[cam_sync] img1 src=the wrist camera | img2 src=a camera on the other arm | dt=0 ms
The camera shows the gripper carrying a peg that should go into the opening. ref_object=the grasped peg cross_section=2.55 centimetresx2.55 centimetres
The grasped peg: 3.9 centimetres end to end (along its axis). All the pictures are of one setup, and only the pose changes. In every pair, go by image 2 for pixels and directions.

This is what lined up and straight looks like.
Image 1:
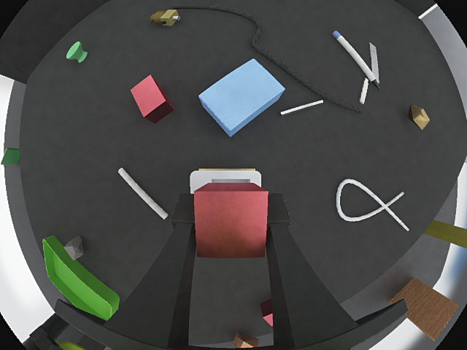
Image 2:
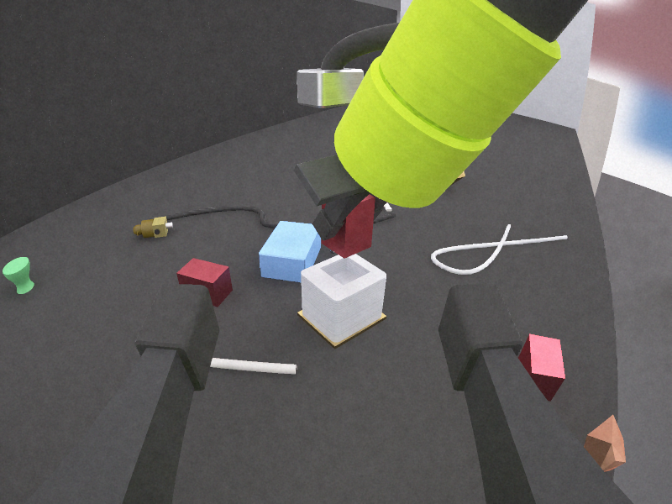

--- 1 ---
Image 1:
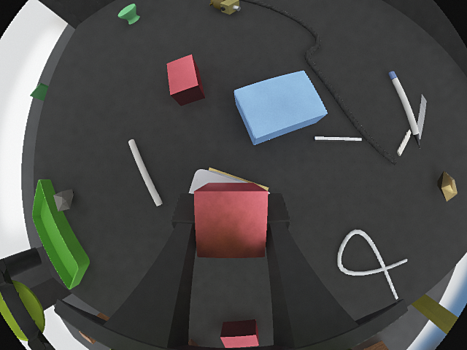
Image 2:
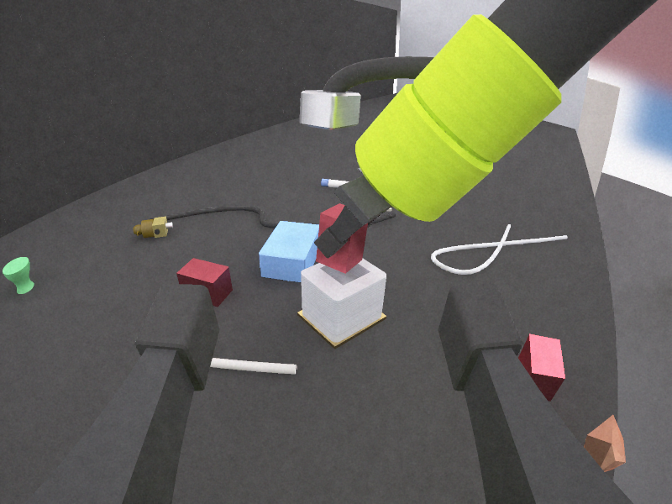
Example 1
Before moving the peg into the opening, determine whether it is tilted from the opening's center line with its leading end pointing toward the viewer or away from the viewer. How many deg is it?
3 deg toward
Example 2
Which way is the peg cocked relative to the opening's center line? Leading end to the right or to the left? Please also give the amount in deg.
5 deg left
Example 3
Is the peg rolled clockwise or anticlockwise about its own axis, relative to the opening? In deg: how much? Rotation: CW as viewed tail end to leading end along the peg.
19 deg anticlockwise
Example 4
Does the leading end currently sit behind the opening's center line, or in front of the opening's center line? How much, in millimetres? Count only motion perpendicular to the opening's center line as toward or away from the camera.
3.4 mm behind
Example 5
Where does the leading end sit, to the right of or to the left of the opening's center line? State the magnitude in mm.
4.6 mm left

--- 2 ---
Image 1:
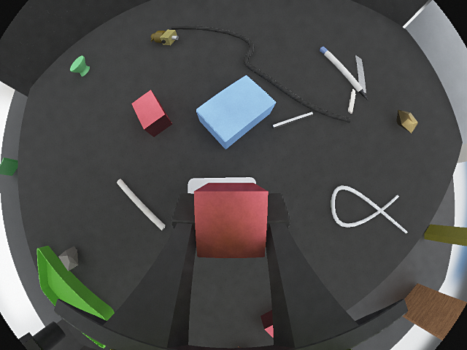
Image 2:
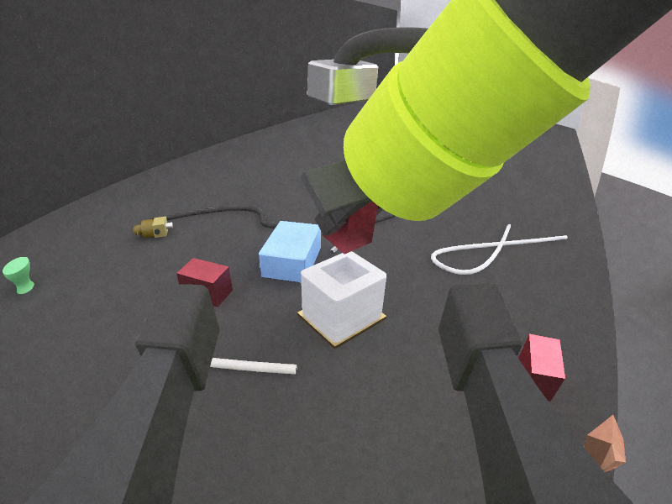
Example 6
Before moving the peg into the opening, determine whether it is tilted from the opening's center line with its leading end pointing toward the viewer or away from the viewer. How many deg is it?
7 deg away
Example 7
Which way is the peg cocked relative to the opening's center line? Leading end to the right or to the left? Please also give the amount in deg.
4 deg left
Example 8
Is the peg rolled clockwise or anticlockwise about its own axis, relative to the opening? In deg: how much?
1 deg clockwise
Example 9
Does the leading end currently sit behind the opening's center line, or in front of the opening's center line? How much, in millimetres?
2.5 mm behind
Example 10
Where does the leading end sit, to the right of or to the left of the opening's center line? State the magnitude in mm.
0.3 mm right
